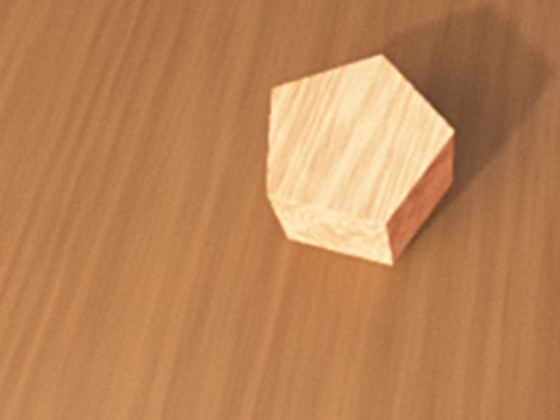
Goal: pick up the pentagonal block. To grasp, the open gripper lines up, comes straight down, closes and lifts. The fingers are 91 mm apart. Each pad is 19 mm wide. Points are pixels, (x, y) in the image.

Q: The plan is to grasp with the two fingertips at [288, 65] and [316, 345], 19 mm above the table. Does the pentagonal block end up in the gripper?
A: Yes.
